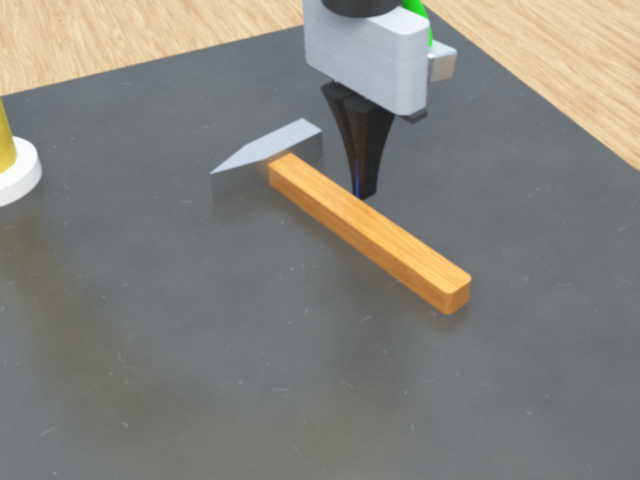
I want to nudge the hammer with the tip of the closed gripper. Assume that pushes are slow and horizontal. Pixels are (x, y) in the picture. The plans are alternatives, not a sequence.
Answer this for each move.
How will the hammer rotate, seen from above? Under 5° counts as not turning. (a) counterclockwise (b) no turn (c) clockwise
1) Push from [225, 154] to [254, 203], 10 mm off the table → a
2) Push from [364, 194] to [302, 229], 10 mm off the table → c
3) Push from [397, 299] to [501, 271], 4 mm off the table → a
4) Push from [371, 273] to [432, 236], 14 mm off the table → a
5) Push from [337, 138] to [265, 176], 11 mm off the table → b
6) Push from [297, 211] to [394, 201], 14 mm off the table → a
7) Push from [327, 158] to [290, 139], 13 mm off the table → a
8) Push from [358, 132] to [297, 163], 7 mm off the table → b
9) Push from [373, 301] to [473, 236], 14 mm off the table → a
